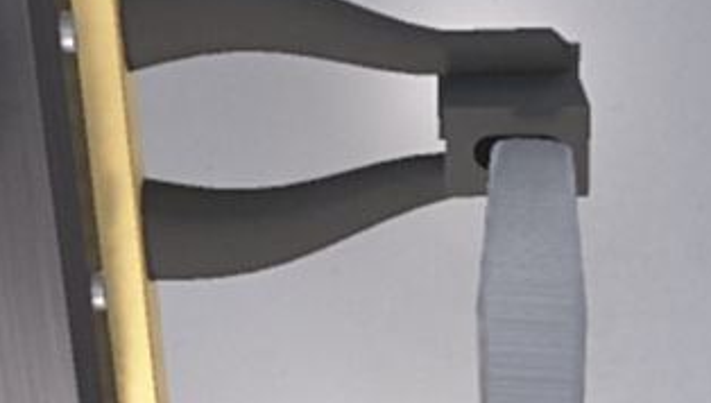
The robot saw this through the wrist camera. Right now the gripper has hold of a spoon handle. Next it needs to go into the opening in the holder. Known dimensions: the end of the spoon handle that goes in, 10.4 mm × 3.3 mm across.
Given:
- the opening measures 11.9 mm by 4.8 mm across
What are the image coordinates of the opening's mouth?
[517, 152]
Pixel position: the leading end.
[532, 146]
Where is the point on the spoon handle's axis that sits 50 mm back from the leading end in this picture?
[531, 273]
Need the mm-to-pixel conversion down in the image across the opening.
7.3
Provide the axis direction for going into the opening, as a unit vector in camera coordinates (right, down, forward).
[-0.05, -0.39, 0.92]
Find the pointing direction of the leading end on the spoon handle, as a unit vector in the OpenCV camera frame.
[-0.01, -0.39, 0.92]
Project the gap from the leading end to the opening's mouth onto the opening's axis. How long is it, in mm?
Unclear from nearly end-on: about 0 to 8 mm. A look from the side would help.
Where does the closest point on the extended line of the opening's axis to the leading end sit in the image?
[518, 159]
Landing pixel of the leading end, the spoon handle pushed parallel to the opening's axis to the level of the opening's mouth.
[531, 140]
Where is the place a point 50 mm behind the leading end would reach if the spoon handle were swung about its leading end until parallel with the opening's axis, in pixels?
[556, 272]
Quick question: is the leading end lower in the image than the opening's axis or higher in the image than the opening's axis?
higher
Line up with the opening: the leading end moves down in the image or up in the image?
down
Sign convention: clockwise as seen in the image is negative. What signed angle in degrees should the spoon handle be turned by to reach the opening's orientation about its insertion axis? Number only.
3
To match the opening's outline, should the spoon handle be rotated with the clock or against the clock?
against
